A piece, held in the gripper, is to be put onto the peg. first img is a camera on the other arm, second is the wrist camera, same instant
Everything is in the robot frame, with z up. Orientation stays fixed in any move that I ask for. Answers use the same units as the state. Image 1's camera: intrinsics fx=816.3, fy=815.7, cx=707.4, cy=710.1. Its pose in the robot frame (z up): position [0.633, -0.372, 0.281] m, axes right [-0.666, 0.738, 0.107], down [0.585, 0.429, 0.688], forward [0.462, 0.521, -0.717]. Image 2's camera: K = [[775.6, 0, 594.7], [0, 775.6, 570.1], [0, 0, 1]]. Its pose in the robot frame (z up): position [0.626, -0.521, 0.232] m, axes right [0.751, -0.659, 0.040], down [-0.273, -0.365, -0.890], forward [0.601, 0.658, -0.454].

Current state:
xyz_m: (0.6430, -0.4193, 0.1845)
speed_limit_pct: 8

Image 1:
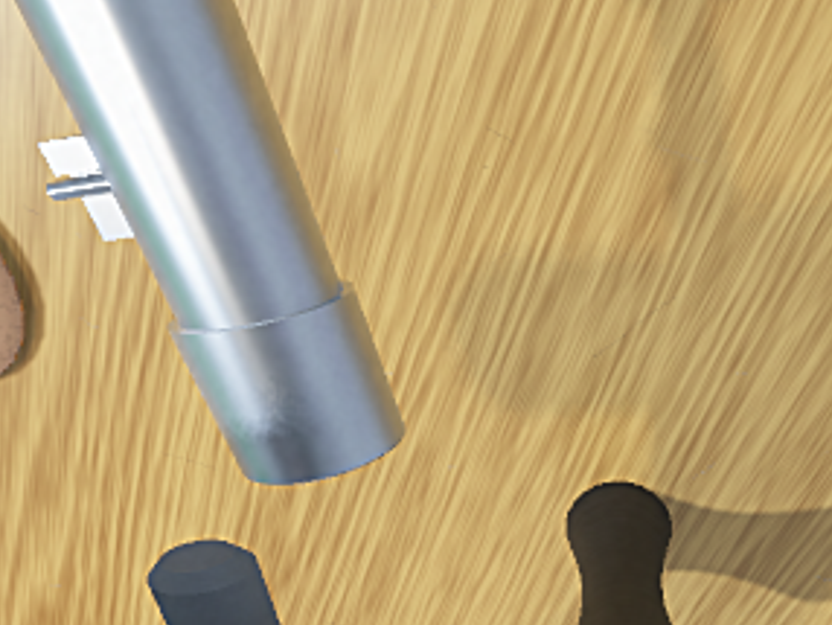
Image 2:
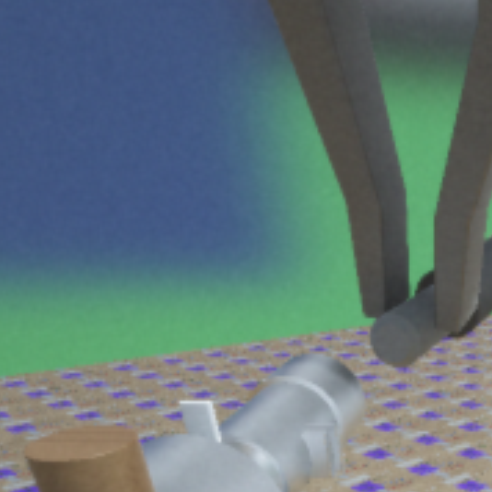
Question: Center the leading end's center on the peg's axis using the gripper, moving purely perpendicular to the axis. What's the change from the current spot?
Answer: (0.0079, -0.0106, 0.0097)
